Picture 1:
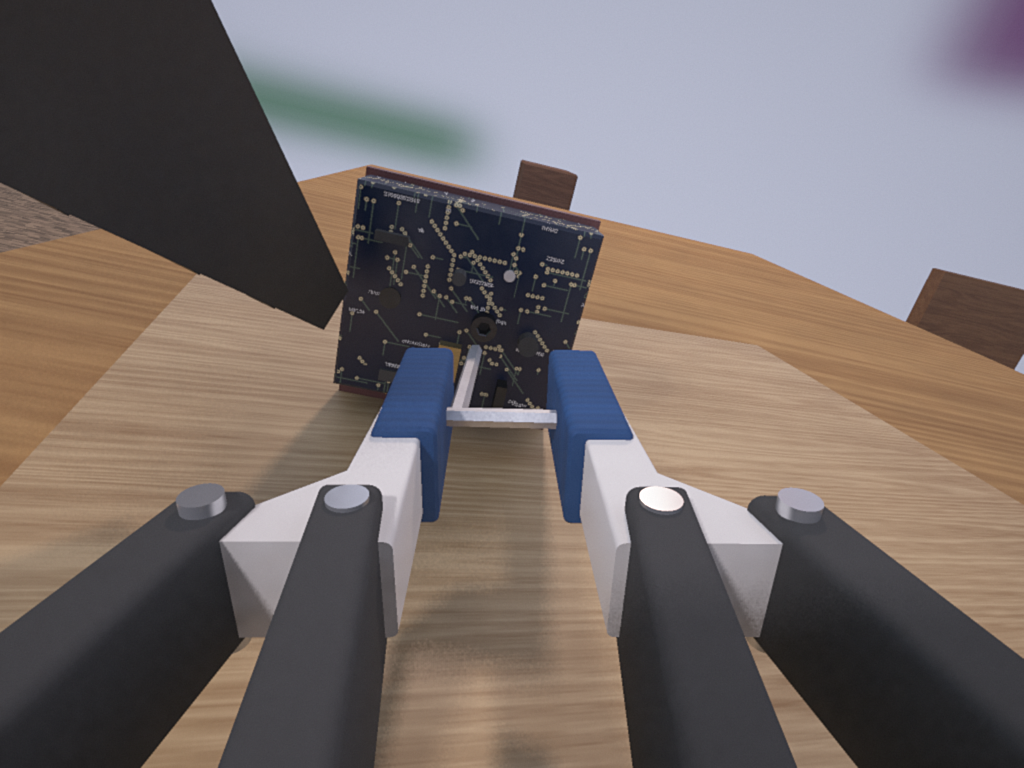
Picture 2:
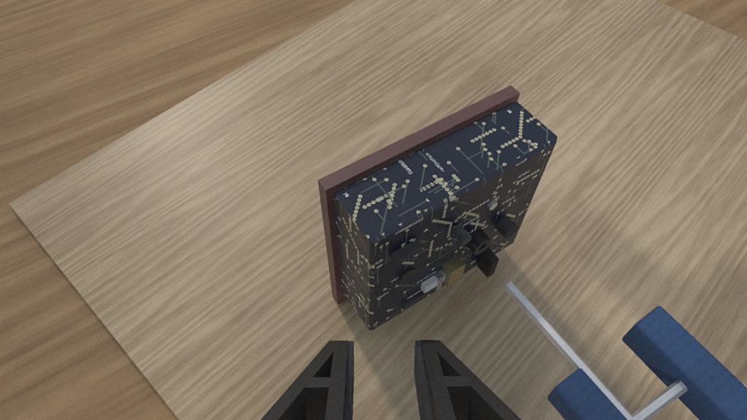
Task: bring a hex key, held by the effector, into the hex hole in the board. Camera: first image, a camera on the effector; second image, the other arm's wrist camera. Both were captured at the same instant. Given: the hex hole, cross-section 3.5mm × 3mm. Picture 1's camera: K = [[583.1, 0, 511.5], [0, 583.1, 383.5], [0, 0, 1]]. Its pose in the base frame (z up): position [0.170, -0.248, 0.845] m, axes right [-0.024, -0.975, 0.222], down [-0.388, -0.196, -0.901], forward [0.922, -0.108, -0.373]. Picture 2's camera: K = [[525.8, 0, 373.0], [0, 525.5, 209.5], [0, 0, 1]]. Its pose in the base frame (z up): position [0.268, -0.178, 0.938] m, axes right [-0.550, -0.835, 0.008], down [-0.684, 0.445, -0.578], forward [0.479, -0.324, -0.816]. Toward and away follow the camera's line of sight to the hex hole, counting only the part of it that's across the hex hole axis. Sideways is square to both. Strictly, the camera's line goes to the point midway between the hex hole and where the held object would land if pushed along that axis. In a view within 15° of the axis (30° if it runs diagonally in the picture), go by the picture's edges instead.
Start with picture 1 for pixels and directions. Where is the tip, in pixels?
[475, 350]
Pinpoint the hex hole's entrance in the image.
[483, 329]
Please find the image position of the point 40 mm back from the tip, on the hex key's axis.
[460, 402]
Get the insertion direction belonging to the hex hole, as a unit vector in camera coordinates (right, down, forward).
[-0.02, -0.39, 0.92]
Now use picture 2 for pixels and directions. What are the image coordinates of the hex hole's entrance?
[482, 247]
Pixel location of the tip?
[507, 284]
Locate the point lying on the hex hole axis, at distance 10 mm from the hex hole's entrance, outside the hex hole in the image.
[504, 271]
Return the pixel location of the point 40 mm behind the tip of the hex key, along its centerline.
[608, 397]
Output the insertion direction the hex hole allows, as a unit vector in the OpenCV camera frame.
[-0.55, -0.68, 0.48]
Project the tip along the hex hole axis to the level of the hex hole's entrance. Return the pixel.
[478, 252]
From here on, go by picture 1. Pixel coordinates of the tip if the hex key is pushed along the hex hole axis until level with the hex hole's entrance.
[477, 333]
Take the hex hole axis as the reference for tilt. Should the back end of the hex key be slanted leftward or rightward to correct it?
It should be slanted rightward.
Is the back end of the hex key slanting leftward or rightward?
It slants leftward.
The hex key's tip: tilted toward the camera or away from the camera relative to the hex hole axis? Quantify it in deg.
Away, 6°
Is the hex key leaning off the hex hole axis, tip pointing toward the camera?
No
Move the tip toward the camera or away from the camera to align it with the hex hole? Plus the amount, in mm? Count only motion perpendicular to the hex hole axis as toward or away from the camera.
Toward, 1.3 mm
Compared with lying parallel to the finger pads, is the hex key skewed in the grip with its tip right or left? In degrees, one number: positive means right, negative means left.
2
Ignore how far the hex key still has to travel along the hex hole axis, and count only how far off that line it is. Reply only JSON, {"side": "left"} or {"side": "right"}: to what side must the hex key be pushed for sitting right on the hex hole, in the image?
{"side": "right"}
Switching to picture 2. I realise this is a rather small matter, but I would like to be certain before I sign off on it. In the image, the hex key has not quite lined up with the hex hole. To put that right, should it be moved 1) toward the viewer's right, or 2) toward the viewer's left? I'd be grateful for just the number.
1
